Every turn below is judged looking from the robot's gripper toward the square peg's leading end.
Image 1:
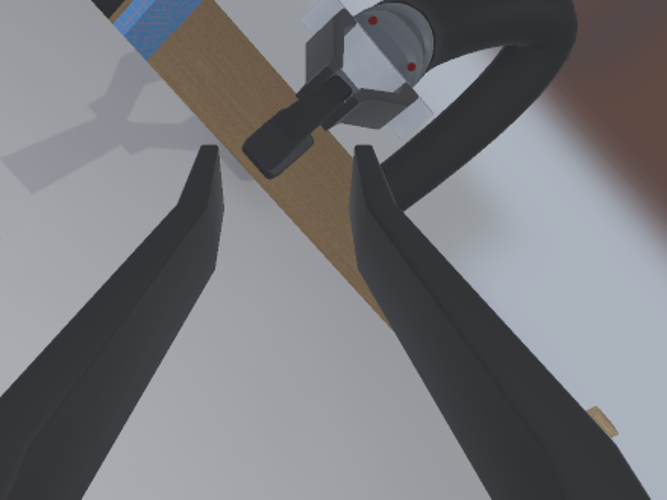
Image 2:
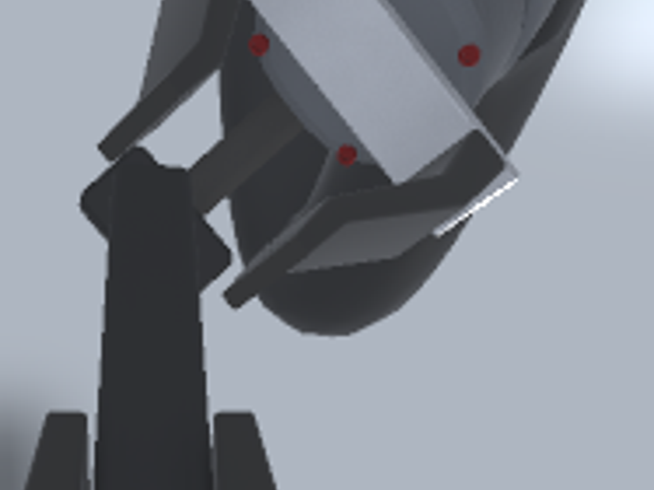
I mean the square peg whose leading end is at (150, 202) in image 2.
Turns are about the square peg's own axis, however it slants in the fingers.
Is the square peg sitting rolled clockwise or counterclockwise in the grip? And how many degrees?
Clockwise, 5 degrees
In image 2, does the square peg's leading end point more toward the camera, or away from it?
Away
